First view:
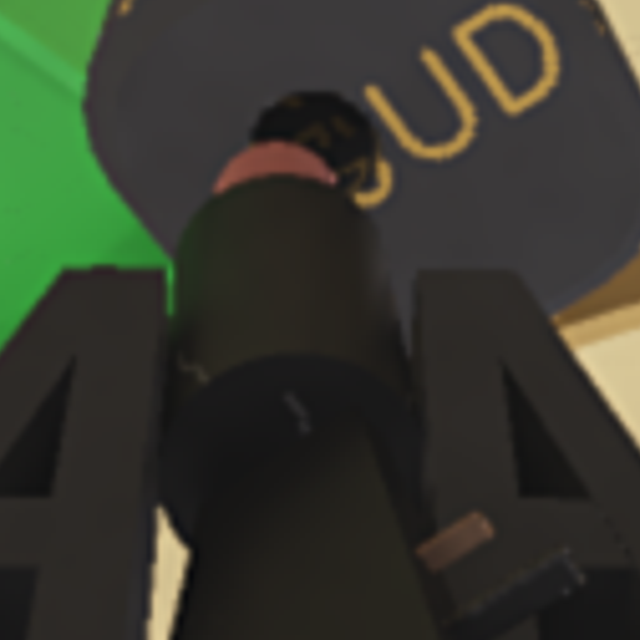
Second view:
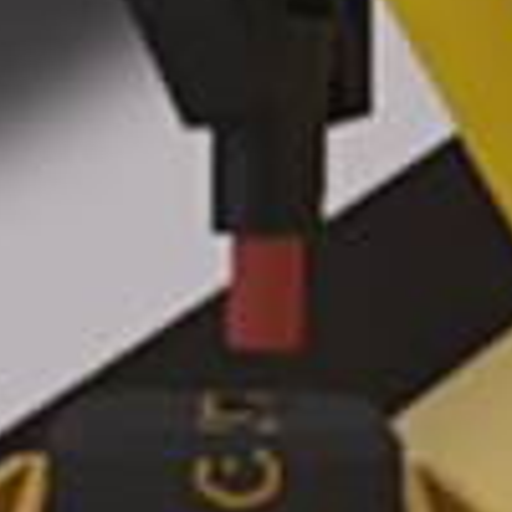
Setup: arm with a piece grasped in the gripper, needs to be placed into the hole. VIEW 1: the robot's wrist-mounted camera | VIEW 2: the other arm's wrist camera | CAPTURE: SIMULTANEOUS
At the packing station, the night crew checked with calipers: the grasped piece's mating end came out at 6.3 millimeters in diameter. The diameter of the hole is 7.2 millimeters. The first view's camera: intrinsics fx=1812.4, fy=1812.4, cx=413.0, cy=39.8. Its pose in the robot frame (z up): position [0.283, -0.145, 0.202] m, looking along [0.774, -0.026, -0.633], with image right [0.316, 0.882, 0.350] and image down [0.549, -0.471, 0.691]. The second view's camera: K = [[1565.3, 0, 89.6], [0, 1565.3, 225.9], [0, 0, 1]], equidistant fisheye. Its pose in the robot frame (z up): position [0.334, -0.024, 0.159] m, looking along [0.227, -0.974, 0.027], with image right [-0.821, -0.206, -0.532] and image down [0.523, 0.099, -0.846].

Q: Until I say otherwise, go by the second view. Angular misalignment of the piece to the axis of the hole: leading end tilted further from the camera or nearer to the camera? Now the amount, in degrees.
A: further, 3.1°

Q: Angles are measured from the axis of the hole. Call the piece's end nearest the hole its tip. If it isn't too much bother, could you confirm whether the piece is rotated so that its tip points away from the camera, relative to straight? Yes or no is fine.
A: Yes

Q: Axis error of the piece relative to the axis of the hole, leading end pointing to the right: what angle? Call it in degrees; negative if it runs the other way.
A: -0.5

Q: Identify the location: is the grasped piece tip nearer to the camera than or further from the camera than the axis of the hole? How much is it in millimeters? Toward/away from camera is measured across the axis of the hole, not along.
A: further, 1.8 mm

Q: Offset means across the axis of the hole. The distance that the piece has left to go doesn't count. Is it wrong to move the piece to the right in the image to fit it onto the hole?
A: Yes

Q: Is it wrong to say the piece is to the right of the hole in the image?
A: No
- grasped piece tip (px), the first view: [276, 197]
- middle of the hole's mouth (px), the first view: [313, 153]
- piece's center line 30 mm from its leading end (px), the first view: [295, 503]
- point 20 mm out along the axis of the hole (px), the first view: [314, 326]
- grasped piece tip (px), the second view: [264, 344]
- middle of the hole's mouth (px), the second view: [253, 405]
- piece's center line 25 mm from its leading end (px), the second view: [270, 54]
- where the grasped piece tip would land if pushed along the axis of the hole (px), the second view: [262, 402]
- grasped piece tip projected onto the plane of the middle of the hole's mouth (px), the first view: [277, 160]

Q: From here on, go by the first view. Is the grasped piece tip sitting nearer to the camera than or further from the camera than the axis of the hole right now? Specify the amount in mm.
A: further, 0.4 mm

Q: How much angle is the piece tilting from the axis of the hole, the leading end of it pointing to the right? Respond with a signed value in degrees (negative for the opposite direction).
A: -2.2

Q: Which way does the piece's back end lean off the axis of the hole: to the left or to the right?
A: right
